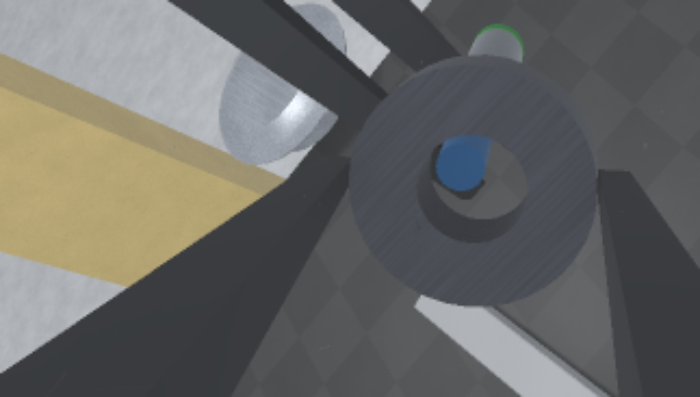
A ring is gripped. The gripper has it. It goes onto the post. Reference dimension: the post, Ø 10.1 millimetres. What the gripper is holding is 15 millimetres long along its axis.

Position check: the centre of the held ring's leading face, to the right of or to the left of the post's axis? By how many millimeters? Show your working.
Leading end at [481, 169], post at [460, 167]
Gap along the axis ≈ 3.7 mm
Pushed straight on, it lands at [482, 164]
Its miss has a component of 20.4 px right
Scale that way ≈ 4.87 px/mm
Offset = 20.4 / 4.87 = 4.2 mm
Answer: 4.2 mm right
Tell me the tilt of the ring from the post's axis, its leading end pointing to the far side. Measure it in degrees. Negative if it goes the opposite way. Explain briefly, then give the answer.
Leading end at [481, 169]
10 mm back along its center line: [475, 183]
If it were straight, that would be at [477, 185]
The difference has a component of 2.0 px to the near side
At about 4.95 px/mm, that's 2.0 / 4.95 = 0.4 mm
Its rear end leans asin(0.4 / 10) = 2° that way, so its leading end points to the far side
Answer: 2
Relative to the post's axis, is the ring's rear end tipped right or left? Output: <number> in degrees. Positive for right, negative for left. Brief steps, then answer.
Leading end at [481, 169]
10 mm back along its center line: [475, 183]
If it were straight, that would be at [477, 185]
The difference has a component of 3.0 px left
At about 5.24 px/mm, that's 3.0 / 5.24 = 0.6 mm
Its rear end leans asin(0.6 / 10) = 3° that way, so its leading end points right
Answer: -3
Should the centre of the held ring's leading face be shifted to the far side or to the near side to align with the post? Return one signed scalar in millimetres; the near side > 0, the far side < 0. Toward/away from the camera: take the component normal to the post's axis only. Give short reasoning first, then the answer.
Leading end at [481, 169], post at [460, 167]
Gap along the axis ≈ 3.7 mm
Pushed straight on, it lands at [482, 164]
Its miss has a component of 9.2 px to the near side
Scale that way ≈ 4.63 px/mm
Offset = 9.2 / 4.63 = 2.0 mm
Answer: -2.0
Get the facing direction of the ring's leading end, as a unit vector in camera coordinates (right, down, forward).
[0.08, -0.23, 0.97]
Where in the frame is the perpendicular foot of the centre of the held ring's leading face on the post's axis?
[458, 173]
